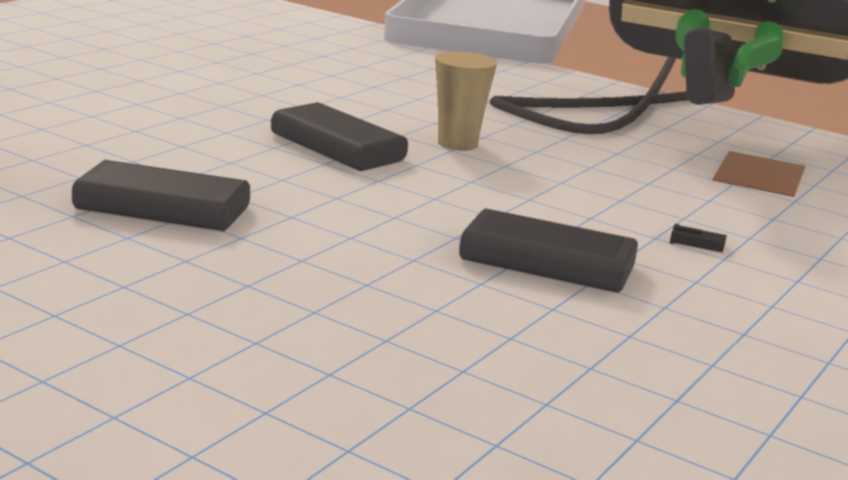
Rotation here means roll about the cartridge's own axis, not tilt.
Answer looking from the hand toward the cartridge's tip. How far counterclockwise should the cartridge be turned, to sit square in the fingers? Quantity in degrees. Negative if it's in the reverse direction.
15

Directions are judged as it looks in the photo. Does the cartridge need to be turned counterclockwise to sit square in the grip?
no

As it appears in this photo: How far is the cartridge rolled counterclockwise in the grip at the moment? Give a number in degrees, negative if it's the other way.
15
